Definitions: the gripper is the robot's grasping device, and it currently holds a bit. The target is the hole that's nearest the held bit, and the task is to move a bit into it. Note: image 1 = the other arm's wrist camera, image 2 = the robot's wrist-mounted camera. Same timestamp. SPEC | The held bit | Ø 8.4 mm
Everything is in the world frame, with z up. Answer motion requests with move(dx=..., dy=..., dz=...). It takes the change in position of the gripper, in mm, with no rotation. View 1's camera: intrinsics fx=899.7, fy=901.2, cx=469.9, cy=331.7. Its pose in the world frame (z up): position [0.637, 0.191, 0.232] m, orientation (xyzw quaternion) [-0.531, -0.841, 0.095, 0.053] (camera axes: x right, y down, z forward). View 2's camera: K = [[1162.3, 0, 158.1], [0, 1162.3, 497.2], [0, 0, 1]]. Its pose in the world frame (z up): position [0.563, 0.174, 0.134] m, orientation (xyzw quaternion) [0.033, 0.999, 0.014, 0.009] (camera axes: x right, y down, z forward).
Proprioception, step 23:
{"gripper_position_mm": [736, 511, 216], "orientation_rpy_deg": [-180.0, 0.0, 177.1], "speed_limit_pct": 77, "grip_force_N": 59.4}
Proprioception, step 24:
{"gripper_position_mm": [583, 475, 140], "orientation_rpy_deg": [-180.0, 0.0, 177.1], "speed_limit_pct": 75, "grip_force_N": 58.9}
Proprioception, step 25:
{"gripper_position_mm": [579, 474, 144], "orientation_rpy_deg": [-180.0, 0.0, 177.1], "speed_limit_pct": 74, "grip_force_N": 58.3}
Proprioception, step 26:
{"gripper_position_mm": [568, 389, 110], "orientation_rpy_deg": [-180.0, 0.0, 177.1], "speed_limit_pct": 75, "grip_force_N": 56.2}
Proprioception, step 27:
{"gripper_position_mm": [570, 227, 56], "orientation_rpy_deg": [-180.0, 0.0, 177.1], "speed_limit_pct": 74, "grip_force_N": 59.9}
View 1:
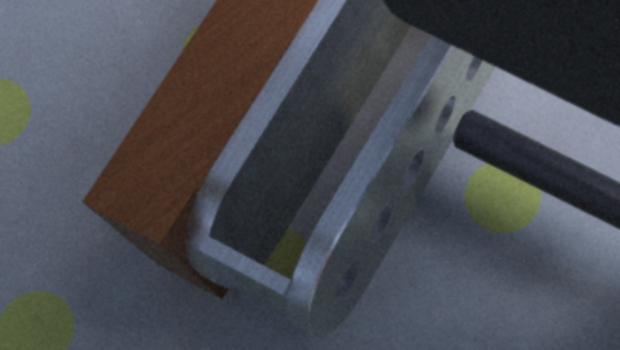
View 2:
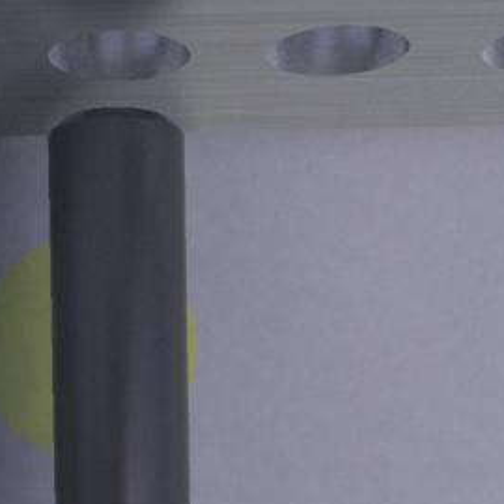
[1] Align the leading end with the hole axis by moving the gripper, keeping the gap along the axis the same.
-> move(dx=0, dy=0, dz=1)
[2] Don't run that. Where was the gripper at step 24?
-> [583, 475, 140]
